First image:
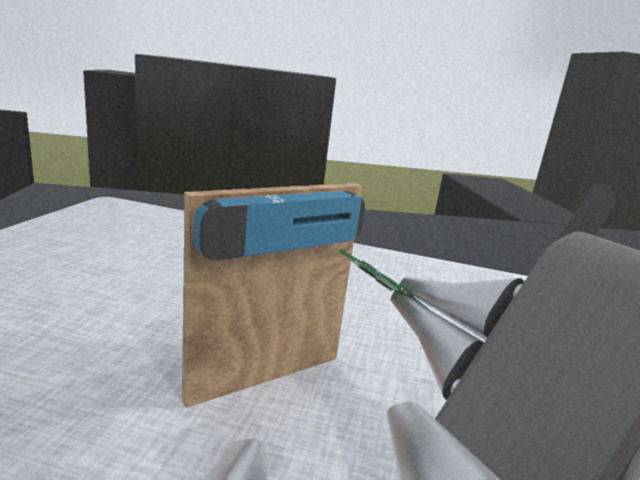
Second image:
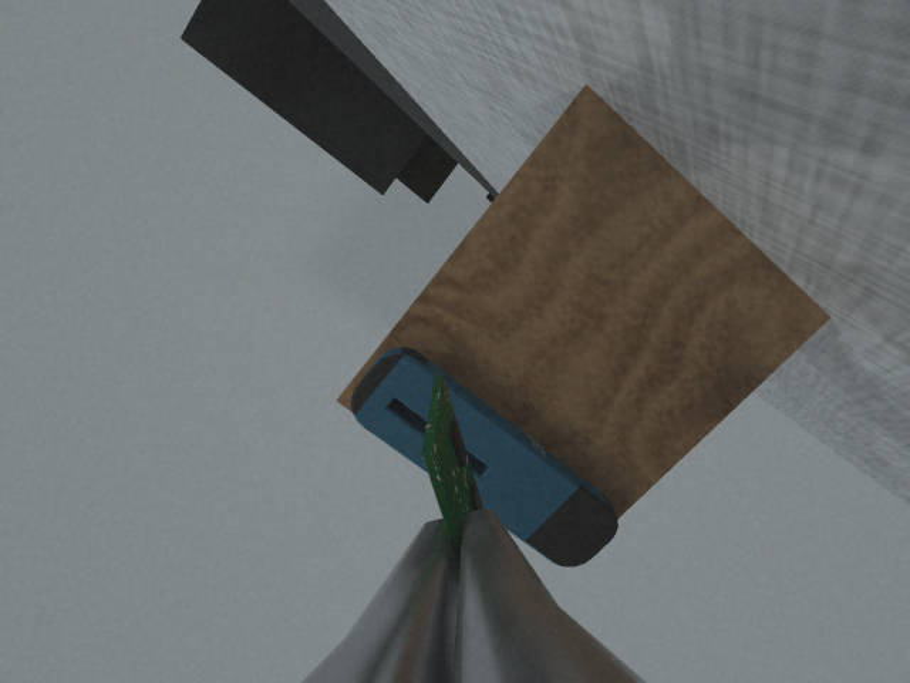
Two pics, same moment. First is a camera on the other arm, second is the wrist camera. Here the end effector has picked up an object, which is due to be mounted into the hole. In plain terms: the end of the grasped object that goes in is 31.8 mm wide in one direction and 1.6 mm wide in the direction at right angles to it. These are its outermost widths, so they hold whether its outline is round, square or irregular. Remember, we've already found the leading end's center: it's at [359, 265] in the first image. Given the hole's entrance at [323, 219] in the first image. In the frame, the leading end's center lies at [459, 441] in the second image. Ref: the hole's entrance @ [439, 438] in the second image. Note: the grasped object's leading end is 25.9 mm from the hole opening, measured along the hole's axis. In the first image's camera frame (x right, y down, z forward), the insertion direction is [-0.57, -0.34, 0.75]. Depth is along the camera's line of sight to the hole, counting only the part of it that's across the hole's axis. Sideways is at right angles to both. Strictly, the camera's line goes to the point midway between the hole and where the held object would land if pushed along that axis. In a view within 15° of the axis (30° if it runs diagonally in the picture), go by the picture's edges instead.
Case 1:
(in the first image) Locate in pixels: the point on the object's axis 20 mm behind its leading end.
[389, 283]
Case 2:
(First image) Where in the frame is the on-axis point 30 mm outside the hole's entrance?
[363, 241]
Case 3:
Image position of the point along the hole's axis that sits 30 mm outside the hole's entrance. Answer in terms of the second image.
[432, 505]
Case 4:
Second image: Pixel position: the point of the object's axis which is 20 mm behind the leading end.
[459, 497]
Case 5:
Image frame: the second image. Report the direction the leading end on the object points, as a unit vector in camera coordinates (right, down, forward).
[0.01, -0.26, 0.97]
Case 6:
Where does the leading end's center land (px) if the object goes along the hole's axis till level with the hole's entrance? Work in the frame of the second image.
[459, 395]
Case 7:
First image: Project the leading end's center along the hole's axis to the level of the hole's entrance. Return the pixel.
[326, 244]
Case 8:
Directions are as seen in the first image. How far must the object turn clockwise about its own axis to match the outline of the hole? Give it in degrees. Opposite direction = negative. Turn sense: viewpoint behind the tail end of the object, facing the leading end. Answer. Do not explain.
-35
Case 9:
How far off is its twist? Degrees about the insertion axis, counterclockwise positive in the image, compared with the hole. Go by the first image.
-35
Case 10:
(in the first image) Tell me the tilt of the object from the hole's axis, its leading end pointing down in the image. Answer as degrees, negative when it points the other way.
0
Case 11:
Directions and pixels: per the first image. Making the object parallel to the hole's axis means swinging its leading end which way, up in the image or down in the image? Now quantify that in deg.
0 degrees
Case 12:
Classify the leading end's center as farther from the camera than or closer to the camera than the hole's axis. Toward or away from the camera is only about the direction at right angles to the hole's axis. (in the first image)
farther
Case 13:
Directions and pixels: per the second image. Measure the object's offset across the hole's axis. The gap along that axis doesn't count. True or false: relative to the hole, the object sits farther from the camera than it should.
False
